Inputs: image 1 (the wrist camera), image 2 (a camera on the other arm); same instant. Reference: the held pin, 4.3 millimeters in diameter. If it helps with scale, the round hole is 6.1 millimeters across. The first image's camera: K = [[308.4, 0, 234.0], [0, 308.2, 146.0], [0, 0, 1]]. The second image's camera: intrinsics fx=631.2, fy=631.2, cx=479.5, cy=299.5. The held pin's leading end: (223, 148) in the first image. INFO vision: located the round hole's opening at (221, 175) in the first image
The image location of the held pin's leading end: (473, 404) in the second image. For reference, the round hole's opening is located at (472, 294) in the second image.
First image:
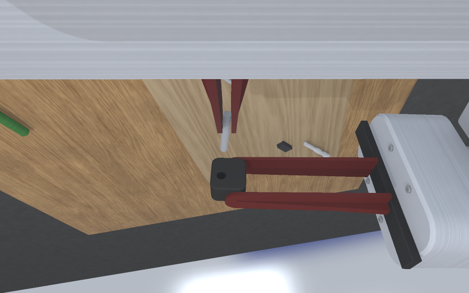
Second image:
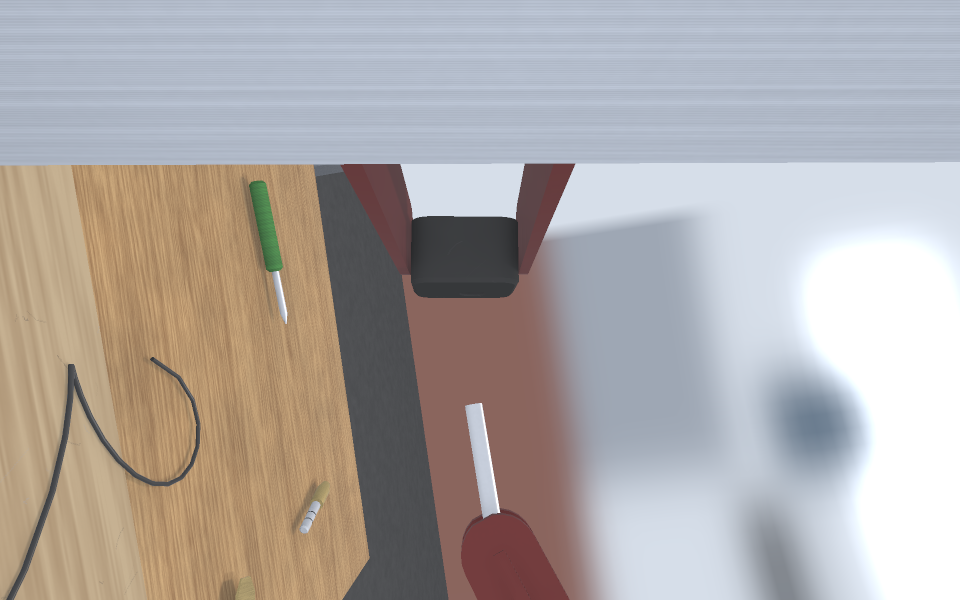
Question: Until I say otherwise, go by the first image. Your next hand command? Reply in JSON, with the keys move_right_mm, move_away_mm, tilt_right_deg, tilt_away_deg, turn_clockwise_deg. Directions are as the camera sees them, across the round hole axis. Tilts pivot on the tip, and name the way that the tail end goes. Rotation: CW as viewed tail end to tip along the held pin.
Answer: {"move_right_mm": -2.1, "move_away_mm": 0.2, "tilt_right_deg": -4, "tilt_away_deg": 9, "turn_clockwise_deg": 0}
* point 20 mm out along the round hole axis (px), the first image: (220, 157)
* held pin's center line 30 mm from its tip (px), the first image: (226, 120)
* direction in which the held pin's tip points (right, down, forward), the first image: [-0.08, 0.50, 0.86]
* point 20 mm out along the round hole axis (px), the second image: (472, 370)
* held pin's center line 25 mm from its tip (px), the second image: (490, 507)
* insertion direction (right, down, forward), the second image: [-0.01, -0.99, 0.16]
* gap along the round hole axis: 28.7 mm
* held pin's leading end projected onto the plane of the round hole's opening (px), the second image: (472, 292)
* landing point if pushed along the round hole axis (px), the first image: (224, 175)
